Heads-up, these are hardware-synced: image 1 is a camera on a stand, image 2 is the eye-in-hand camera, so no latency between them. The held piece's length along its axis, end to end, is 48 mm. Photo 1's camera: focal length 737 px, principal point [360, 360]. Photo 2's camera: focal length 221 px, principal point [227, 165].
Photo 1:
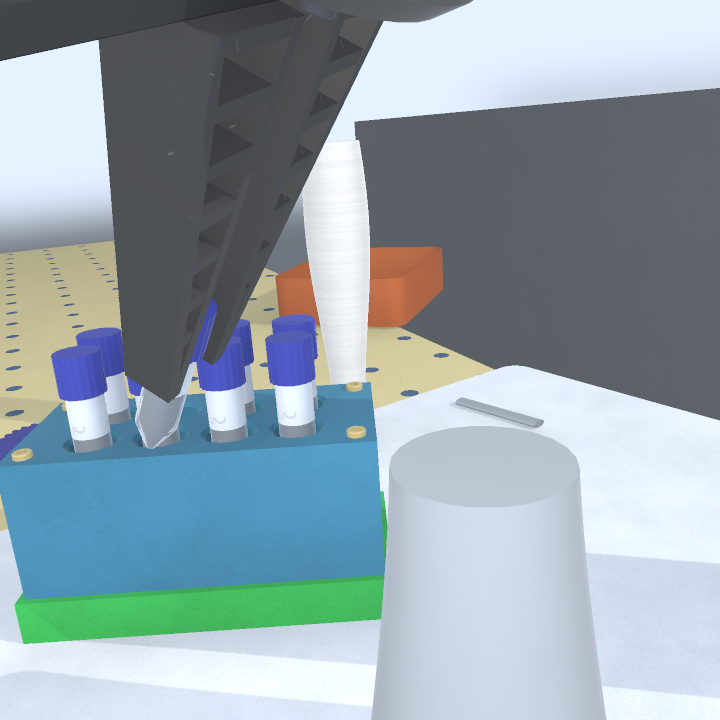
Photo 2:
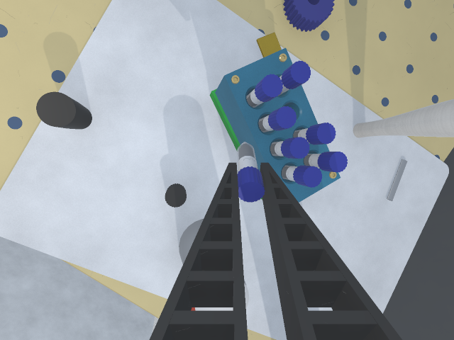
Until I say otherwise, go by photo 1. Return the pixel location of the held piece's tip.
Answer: [150, 445]
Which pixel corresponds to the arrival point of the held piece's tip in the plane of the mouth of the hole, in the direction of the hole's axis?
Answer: [154, 471]
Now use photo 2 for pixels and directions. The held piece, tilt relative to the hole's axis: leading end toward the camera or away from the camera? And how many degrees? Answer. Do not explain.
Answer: 21 degrees away
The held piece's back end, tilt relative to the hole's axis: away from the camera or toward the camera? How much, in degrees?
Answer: 21 degrees toward
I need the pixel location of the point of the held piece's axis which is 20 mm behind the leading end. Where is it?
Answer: [246, 160]
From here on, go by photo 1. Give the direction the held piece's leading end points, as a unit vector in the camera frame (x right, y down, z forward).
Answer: [-0.34, 0.71, 0.62]
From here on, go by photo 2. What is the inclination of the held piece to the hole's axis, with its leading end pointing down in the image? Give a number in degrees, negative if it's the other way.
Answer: -26
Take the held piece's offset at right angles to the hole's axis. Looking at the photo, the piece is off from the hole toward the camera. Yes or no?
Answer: Yes
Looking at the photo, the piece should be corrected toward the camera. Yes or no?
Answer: No
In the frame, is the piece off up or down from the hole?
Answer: down
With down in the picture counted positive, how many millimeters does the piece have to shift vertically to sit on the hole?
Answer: -11 mm
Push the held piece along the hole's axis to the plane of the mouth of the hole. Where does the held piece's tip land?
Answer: [241, 144]
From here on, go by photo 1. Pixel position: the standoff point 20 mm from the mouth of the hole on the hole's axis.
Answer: [166, 350]
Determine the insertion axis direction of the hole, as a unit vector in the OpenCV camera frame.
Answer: [0.06, 0.95, 0.30]
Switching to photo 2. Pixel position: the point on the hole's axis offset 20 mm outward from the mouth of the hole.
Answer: [307, 105]
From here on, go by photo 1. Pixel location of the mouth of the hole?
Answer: [175, 411]
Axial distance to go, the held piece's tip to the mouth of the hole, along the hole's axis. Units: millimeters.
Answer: 7 mm
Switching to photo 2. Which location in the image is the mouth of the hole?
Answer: [291, 111]
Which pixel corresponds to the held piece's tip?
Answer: [244, 143]
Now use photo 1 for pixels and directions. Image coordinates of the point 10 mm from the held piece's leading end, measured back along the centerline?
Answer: [157, 419]
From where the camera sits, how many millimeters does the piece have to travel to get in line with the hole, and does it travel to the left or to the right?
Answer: 8 mm, to the right
